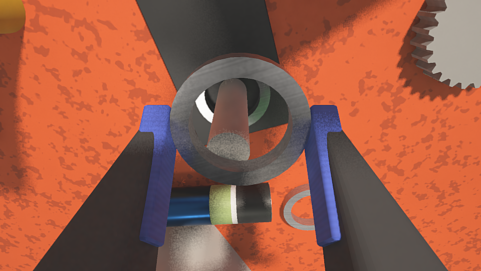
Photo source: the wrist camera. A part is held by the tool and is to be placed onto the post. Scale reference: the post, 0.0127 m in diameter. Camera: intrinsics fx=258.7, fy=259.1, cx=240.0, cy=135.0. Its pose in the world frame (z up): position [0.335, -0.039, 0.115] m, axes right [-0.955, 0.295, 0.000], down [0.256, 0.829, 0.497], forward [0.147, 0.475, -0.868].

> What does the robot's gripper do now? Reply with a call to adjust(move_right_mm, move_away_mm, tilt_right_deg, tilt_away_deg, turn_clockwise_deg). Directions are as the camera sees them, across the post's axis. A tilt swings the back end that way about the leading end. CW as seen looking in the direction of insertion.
adjust(-3.0, 12.2, 0, 3, 0)

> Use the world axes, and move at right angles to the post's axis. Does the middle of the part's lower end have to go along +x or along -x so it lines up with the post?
+x

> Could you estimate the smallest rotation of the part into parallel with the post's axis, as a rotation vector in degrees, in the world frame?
[-2, 1, 0]

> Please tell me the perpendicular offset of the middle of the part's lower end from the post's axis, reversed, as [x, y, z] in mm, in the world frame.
[7.0, 10.4, 0.0]
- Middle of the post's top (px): [228, 151]
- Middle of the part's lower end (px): [240, 119]
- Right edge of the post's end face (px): [250, 152]
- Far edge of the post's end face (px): [227, 169]
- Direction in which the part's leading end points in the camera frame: [0.00, -0.46, 0.89]
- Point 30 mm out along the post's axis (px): [221, 239]
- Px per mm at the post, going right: 3.4
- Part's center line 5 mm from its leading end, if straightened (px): [240, 129]
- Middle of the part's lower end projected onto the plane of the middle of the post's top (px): [240, 114]
